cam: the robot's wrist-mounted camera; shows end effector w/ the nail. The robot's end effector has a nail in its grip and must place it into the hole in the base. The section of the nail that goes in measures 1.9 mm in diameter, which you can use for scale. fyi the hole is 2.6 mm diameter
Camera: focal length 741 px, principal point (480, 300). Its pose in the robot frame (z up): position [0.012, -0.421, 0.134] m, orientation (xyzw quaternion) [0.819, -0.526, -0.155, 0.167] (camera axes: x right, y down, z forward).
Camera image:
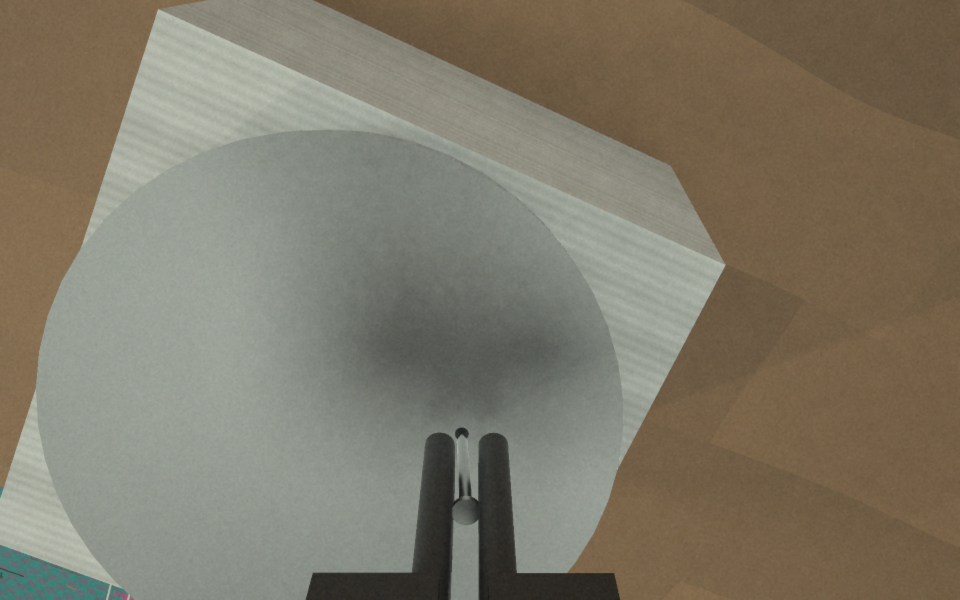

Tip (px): (461, 434)
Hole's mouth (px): (461, 434)
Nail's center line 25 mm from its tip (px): (466, 508)
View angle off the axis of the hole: 24°
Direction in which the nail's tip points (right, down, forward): [-0.05, -0.26, 0.96]
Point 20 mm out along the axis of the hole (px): (460, 486)
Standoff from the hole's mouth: 1.3 mm
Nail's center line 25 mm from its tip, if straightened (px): (460, 505)
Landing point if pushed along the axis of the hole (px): (461, 431)
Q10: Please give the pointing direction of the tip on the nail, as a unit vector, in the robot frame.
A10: [-0.23, 0.04, -0.97]
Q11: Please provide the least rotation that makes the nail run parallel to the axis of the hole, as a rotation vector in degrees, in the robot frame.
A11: [-2, 0, 1]
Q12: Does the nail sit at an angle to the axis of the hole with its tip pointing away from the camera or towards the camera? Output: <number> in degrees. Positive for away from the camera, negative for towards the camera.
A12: -1
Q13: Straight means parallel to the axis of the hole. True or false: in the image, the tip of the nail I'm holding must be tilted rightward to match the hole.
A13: True
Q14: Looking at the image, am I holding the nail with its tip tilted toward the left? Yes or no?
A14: Yes
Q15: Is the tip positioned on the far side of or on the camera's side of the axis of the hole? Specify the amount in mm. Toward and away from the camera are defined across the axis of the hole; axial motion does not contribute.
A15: Camera's side, 0.4 mm
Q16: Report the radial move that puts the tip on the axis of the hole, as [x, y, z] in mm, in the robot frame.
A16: [-0.4, -0.2, 0.1]
